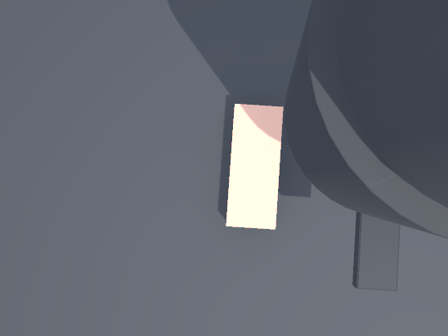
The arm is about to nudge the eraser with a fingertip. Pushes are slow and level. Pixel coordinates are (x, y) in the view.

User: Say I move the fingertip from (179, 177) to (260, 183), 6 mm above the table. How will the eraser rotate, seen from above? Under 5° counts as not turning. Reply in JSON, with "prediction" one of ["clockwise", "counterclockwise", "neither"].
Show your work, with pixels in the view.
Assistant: In the view, it goes mostly right.
The center of mass is at (255, 166).
The push's line passes below the center of mass.
Pushing right, below the center of mass, turns it counterclockwise.
Answer: {"prediction": "counterclockwise"}
